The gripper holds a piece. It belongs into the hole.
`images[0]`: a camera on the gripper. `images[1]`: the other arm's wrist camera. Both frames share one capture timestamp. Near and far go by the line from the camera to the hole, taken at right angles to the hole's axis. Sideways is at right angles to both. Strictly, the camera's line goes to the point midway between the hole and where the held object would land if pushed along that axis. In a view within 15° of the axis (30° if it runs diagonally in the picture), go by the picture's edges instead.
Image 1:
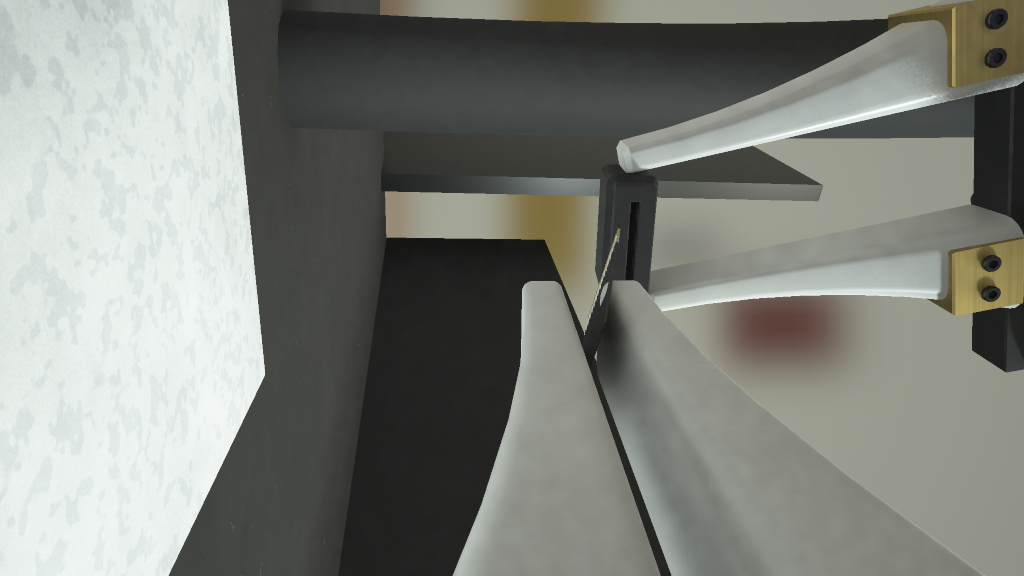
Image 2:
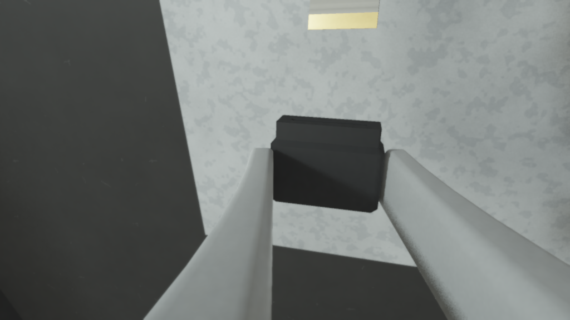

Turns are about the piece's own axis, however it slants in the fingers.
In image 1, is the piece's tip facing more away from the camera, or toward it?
Away
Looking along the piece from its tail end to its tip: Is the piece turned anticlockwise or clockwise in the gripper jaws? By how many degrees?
14 deg clockwise
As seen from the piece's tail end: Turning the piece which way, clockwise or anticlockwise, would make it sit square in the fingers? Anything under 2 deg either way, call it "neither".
Anticlockwise
